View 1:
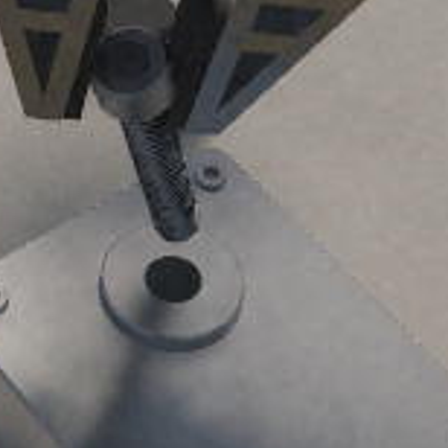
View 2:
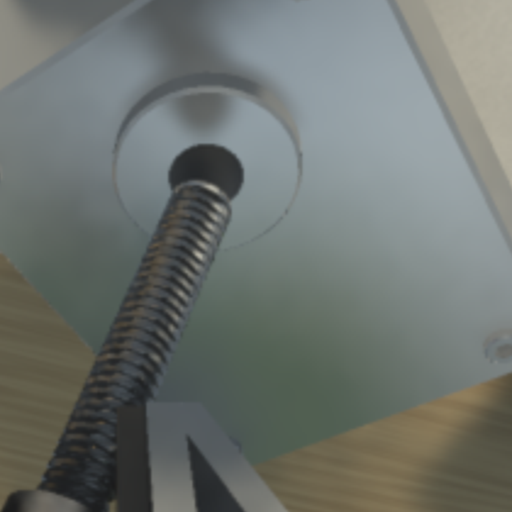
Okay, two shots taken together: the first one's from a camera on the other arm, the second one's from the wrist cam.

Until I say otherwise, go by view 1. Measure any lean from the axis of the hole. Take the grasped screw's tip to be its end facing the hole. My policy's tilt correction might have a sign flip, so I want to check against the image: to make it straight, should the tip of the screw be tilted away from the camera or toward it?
The tip should be tilted toward the camera.
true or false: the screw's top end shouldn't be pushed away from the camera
false
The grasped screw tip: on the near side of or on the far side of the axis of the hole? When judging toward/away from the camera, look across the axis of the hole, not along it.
far side
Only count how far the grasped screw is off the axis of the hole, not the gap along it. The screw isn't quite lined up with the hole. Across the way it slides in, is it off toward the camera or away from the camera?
away
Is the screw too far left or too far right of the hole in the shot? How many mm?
Left, 1.0 mm
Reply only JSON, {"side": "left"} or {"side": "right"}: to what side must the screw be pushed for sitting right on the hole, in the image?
{"side": "right"}
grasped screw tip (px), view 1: (177, 222)
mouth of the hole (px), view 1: (173, 279)
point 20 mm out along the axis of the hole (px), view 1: (193, 181)
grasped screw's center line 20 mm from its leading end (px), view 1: (154, 147)
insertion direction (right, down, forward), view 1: [-0.04, 0.62, 0.78]
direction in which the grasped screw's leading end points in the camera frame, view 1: [0.22, 0.44, 0.87]
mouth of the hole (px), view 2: (206, 177)
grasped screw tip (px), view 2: (202, 203)
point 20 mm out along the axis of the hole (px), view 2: (200, 309)
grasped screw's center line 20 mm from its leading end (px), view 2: (128, 373)
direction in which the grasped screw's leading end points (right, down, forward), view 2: [0.35, -0.82, 0.45]
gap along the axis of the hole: 8.3 mm
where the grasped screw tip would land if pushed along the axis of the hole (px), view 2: (204, 152)
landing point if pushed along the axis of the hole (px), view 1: (169, 262)
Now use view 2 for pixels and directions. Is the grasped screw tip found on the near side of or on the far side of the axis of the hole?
near side
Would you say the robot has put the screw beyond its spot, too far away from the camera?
No
